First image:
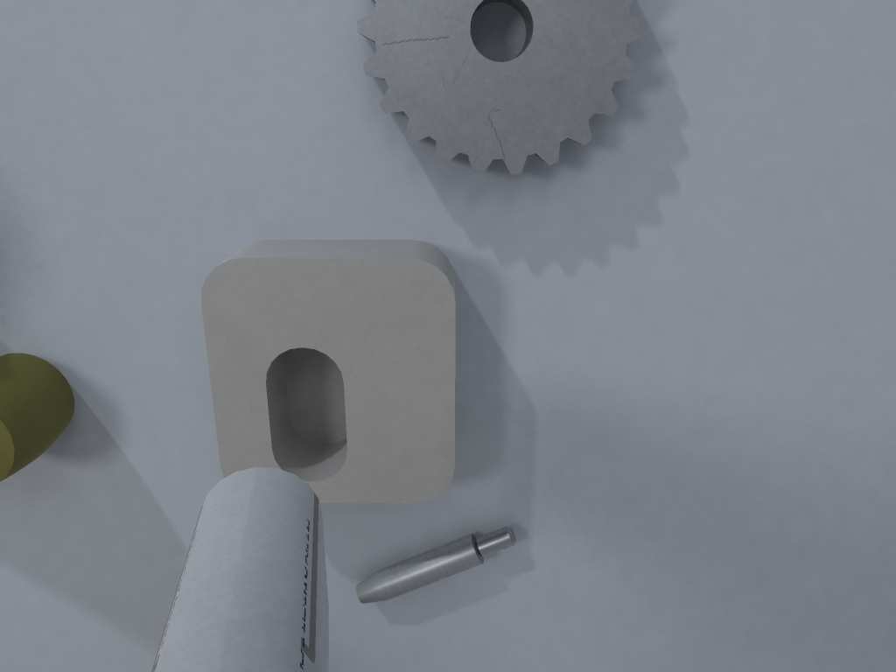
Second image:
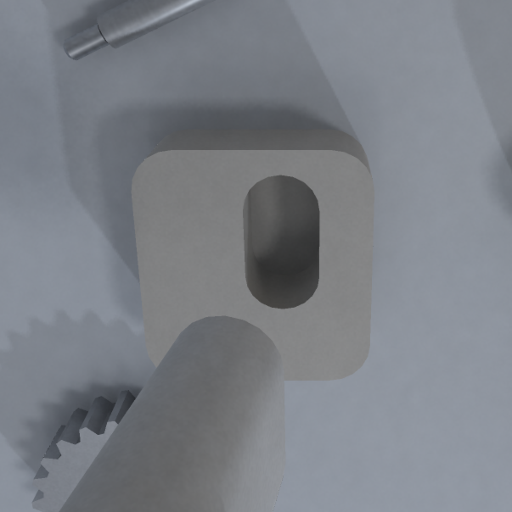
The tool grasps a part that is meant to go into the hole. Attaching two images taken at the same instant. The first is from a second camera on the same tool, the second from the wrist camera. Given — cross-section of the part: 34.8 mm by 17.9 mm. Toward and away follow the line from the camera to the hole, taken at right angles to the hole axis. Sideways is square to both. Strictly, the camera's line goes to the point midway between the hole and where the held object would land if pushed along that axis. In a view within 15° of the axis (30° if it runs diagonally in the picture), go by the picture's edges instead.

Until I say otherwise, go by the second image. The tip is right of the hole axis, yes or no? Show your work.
Tip at (231, 407), hole at (281, 244)
Gap along the axis ≈ 58.8 mm
Pushed straight in, it lands at (260, 256)
Its miss has a component of 18.8 px left
Scale that way ≈ 4.14 px/mm
Offset = 18.8 / 4.14 = 4.5 mm
So: no

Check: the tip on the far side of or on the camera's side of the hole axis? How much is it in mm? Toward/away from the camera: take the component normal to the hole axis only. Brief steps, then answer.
The second image: tip at (231, 407), hole at (281, 244)
The first image: tip at (267, 561), hole at (307, 416)
Let g be the gap along the axis, d the offset away from the second image's camera, and s the offset to the right in the second image
s ≈ -4.5 mm
In the second image it looks 27.1 mm out along the axis: 0.4 g + 0.92 d + 0.03 s = 27.1
In the first image it looks 23.0 mm out along the axis: 0.47 g - 0.85 d + 0.23 s = 23.0
Solving: g = 58.6 mm, d = 4.1 mm
So: 4.1 mm to the far side

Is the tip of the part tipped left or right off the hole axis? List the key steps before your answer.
Tip at (231, 407)
20 mm back along its center line: (190, 499)
If it were straight, that would be at (214, 501)
The difference has a component of 23.7 px left
At about 7.52 px/mm, that's 23.7 / 7.52 = 3.2 mm
Its tail end leans asin(3.2 / 20) = 9° that way, so its tip points right
So: right

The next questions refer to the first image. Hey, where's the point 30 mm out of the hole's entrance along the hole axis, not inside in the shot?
(278, 483)

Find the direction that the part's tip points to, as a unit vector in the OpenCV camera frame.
[-0.16, -0.32, 0.93]

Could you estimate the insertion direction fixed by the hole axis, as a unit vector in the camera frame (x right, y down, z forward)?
[0.00, -0.33, 0.95]

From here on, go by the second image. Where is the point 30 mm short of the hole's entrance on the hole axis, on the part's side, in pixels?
(274, 304)

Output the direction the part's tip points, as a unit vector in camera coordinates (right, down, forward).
[0.16, -0.32, 0.93]

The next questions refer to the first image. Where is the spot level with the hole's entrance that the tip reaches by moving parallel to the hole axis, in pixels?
(328, 404)

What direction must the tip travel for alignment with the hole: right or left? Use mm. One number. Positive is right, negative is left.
-3.4

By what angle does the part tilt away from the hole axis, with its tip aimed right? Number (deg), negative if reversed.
-8

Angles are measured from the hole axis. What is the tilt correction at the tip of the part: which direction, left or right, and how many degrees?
Right, 8°
